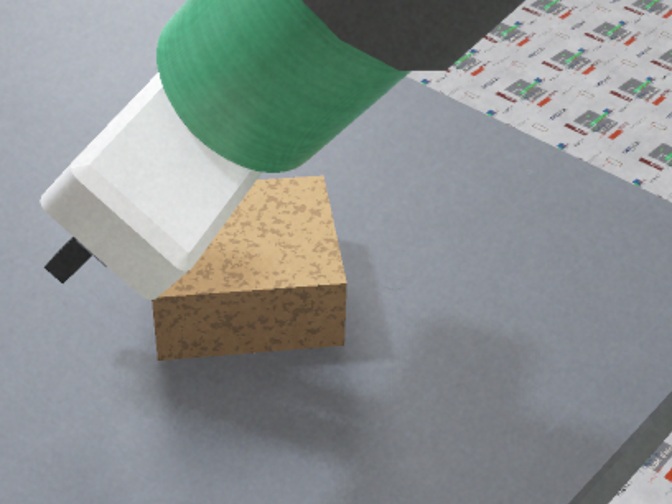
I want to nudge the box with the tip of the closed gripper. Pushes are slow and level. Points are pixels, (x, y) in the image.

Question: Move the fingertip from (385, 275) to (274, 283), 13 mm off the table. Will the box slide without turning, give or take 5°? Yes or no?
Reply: No
